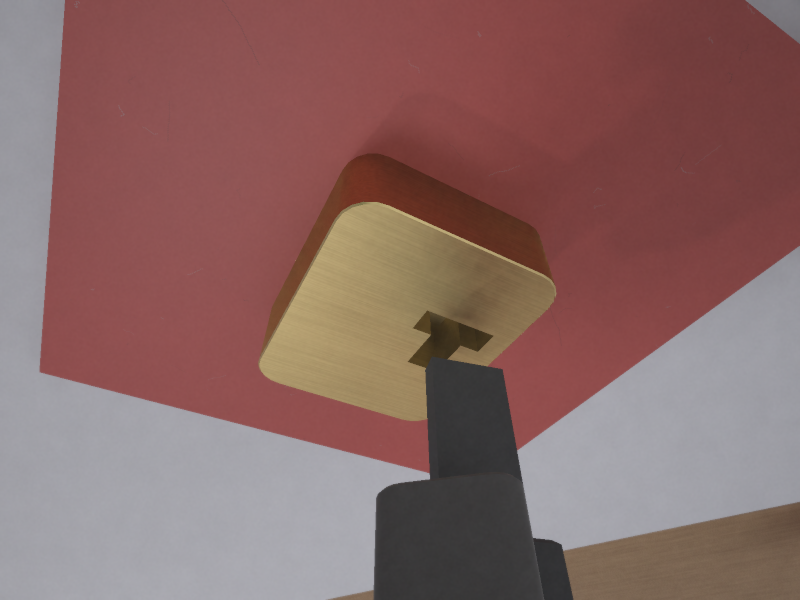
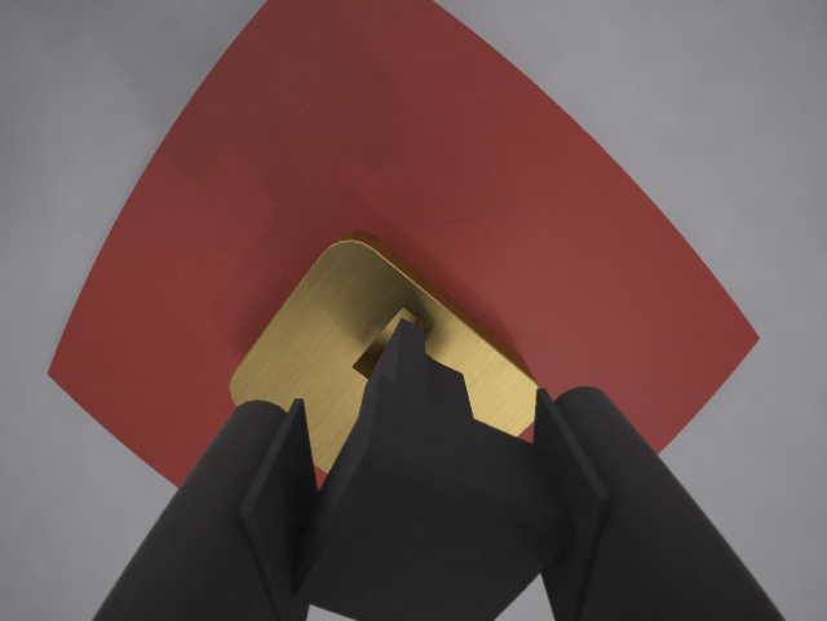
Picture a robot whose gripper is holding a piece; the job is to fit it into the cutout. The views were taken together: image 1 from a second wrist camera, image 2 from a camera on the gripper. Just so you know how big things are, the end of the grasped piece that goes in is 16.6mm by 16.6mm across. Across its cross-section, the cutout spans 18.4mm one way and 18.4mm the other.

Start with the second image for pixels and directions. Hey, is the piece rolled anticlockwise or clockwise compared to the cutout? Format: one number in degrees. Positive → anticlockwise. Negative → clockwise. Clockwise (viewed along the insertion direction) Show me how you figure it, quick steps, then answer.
Across its leading end, its midline runs from (382,352) to (455,386)
Matched to the cutout, that would run from (387,345) to (450,393)
So it's rolled about 13° anticlockwise
=> 13
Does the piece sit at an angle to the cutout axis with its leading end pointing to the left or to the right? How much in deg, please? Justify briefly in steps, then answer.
Leading end at (419,370)
50 mm back along its center line: (425,546)
If it were straight, that would be at (425,546)
The difference has a component of 0.0 px to the left
At about 9.23 px/mm, that's 0.0 / 9.23 = 0.0 mm
Its back end leans asin(0.0 / 50) = 0° that way
=> 0°
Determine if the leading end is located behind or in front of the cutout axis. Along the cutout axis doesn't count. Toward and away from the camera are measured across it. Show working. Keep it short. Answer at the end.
The second image: leading end at (419,370), cutout at (408,362)
The first image: leading end at (455,384), cutout at (440,346)
Let g be the gap along the axis, d the offset away from the second image's camera, and s the offset to the right in the second image
s ≈ 2.3 mm
In the second image it looks 1.5 mm out along the axis: 0.38 g + 0.93 d - 0.03 s = 1.5
In the first image it looks 9.1 mm out along the axis: 0.77 g + 0.07 d + 0.64 s = 9.1
Solving: g = 10.1 mm, d = -2.5 mm
=> in front
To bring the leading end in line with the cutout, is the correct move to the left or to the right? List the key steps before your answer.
Leading end at (419,370), cutout at (408,362)
Gap along the axis ≈ 10.2 mm
Pushed straight in, it lands at (418,352)
Its miss has a component of 10.1 px to the right
Scale that way ≈ 4.47 px/mm
Offset = 10.1 / 4.47 = 2.3 mm
=> left
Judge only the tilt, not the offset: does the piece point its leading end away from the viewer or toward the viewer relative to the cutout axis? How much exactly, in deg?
0°
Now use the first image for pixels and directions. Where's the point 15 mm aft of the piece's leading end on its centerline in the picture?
(460,442)
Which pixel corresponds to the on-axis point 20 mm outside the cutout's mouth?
(446,417)
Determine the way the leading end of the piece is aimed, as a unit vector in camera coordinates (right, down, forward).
[0.00, -0.70, 0.71]
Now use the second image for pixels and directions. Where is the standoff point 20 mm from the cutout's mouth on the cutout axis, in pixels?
(407,402)
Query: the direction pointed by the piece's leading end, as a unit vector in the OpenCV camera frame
[0.00, -0.25, 0.97]
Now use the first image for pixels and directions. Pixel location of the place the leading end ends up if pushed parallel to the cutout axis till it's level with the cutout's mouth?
(451,350)
